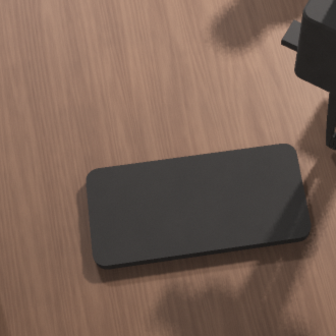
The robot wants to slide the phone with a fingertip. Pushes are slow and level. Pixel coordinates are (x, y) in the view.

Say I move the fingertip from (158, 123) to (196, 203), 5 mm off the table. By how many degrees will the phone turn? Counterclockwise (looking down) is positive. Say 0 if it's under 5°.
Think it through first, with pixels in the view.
In the view, it goes mostly down.
The center of mass is at (197, 204).
The push's line passes through the center of mass.
Pushing down, through the center of mass, slides it with almost no turn.
Answer: 0
